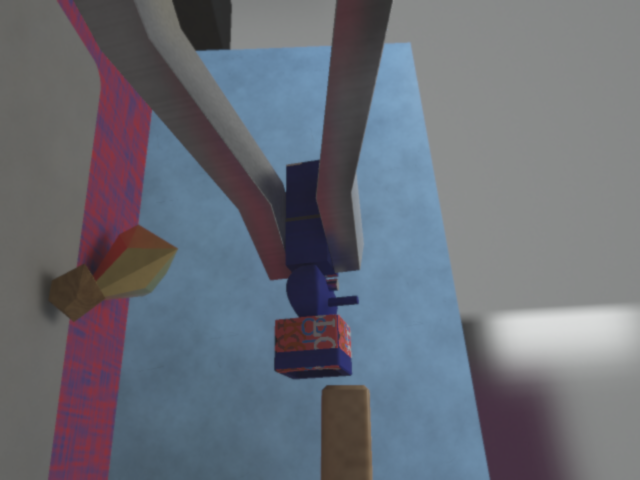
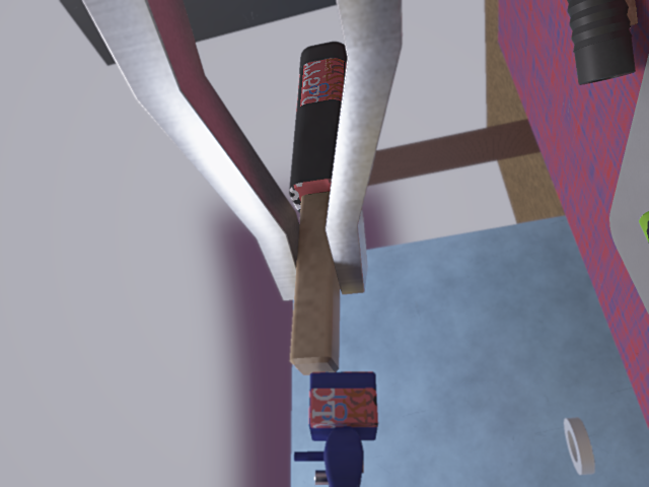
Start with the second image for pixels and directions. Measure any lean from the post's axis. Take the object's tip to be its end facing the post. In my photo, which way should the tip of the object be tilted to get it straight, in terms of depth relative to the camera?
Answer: Toward the camera
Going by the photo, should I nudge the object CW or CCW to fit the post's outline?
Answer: Nudge it 13° CCW.
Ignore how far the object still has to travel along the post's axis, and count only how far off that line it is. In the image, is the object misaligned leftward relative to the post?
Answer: No
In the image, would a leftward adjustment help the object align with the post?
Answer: Yes
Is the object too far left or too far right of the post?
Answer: right
